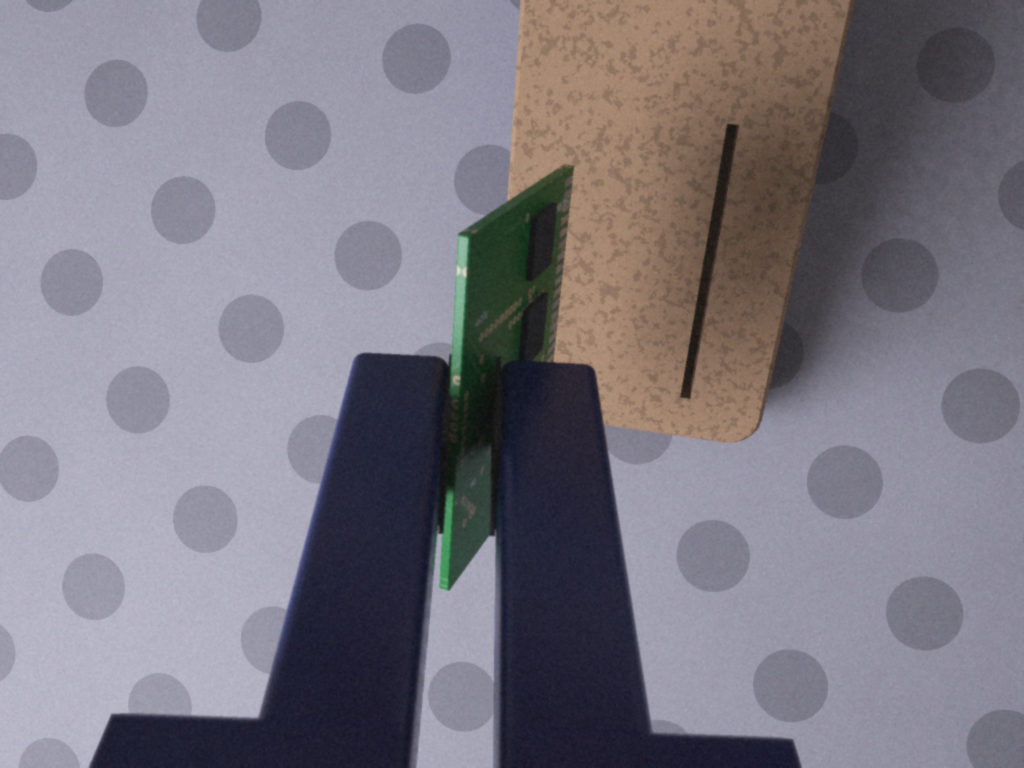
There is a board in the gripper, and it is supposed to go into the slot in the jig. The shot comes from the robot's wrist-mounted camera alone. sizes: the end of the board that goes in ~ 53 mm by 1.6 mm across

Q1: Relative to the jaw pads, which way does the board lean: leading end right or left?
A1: Right

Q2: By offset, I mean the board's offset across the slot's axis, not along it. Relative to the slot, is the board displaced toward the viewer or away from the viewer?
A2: Away from the viewer

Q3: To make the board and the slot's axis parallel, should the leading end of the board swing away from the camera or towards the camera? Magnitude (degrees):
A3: Towards, 2°

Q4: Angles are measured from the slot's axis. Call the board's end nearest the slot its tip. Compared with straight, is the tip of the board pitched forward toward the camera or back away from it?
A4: The tip is pitched back away from the camera.

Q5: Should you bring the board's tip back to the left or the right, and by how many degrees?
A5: The left, 11°

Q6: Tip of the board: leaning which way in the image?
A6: Right
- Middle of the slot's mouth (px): [707, 271]
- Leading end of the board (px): [553, 323]
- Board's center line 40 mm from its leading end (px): [453, 428]
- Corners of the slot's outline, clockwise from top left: [726, 125], [739, 126], [690, 397], [680, 396]
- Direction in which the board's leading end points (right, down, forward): [0.36, -0.40, 0.84]
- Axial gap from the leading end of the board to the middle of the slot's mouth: 24.1 mm
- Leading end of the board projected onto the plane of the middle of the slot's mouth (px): [571, 269]
